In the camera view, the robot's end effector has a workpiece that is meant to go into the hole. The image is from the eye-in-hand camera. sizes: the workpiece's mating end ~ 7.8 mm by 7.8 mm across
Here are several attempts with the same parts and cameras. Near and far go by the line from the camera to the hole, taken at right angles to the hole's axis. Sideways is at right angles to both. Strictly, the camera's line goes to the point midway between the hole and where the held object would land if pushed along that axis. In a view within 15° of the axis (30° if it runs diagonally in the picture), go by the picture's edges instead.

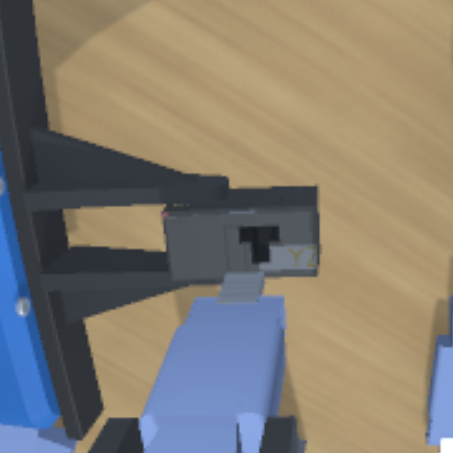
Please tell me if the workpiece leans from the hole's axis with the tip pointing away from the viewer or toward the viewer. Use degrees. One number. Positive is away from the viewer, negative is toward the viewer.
0
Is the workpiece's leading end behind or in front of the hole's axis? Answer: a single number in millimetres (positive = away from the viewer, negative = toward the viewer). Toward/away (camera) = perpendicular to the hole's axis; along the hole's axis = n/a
0
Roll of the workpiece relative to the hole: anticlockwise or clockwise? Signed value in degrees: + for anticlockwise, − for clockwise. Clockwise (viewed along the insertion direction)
0
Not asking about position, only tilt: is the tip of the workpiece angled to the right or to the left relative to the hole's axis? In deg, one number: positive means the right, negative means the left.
0
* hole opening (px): (260, 244)
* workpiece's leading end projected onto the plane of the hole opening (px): (260, 244)
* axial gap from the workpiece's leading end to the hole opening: 23 mm

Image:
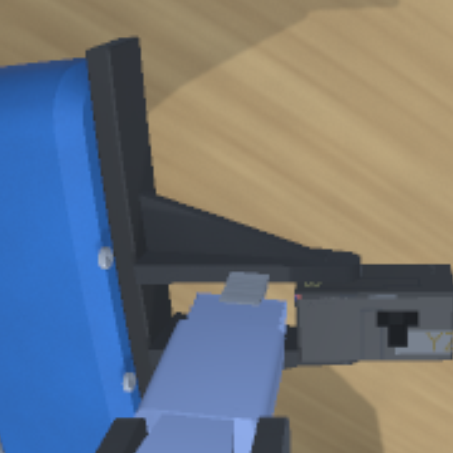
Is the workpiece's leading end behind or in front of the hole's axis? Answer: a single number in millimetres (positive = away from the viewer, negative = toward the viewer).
-12
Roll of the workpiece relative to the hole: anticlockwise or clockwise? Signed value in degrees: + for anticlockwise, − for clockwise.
-7
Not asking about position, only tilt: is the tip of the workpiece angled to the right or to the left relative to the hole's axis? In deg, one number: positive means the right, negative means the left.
+2
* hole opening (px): (397, 329)
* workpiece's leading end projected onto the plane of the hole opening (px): (254, 270)
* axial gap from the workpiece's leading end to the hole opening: 9 mm

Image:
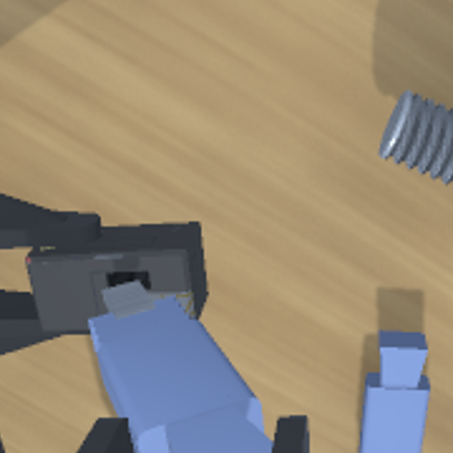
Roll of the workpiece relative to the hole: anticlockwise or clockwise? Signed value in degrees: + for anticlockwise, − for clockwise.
0
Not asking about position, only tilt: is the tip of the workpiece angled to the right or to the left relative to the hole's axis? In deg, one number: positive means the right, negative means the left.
-24
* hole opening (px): (130, 292)
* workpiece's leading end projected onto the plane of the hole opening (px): (127, 292)
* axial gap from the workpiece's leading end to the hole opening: 4 mm

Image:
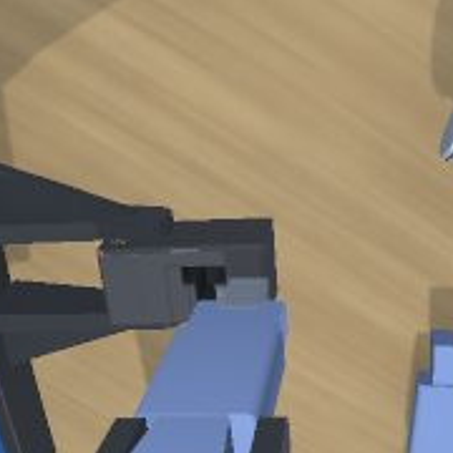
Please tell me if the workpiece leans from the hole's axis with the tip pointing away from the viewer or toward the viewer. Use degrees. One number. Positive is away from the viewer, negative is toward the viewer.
0
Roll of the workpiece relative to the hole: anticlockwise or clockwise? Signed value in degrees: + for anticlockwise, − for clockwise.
0
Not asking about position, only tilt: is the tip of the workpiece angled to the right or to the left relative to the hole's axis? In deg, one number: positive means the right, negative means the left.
+2
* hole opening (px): (205, 286)
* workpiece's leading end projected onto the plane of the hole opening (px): (251, 293)
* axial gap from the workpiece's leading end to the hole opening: 0 mm

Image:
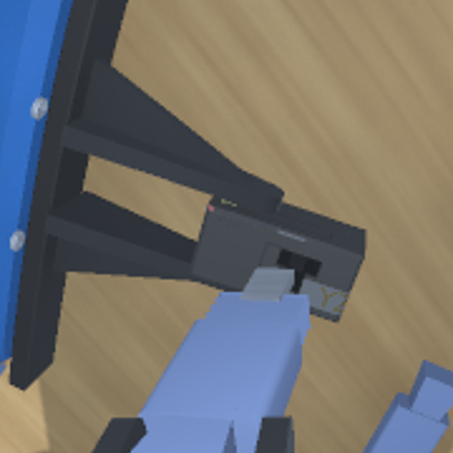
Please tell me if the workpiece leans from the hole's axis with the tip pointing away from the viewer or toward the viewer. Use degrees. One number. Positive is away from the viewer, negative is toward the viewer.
-3
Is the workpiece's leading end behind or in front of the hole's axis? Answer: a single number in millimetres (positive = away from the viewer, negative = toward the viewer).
-2
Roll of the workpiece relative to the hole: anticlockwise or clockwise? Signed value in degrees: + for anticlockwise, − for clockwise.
+21
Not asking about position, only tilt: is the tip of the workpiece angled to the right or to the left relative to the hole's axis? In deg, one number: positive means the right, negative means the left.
+6
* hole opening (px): (295, 273)
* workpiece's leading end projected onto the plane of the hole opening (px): (284, 260)
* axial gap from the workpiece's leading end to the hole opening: 12 mm

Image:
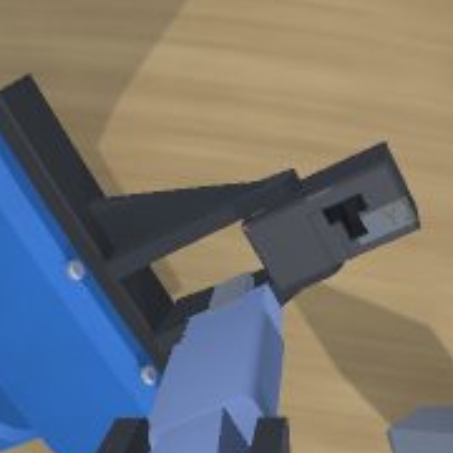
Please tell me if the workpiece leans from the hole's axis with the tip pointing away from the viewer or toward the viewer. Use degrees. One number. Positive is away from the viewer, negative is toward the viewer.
+1
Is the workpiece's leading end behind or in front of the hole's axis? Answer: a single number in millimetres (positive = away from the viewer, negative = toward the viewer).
+14
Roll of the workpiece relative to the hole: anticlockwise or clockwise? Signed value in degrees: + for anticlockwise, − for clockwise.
-2
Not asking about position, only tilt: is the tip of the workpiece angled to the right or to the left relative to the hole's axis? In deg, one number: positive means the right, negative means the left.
-1
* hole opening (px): (350, 219)
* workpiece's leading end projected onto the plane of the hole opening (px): (251, 259)
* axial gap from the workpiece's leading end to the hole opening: 17 mm
